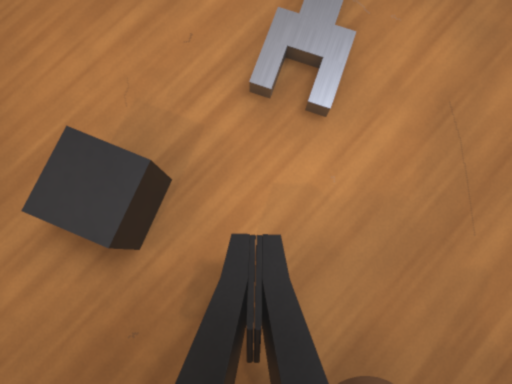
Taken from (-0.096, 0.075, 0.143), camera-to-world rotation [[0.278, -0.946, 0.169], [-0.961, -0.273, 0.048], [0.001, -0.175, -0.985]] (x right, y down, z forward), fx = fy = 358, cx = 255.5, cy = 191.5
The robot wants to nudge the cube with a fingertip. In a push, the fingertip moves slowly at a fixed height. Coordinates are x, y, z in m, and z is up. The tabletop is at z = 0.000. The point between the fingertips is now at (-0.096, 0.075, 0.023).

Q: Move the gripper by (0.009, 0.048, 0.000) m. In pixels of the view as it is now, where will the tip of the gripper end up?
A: (129, 188)

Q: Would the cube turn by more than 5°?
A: Yes

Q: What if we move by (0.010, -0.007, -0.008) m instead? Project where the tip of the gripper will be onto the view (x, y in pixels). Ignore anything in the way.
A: (281, 232)

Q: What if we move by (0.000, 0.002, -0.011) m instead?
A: (249, 253)

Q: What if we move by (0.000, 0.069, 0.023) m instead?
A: (15, 184)

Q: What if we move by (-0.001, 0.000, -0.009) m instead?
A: (254, 257)

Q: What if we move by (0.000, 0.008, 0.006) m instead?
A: (231, 247)

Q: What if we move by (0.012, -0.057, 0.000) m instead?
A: (431, 267)
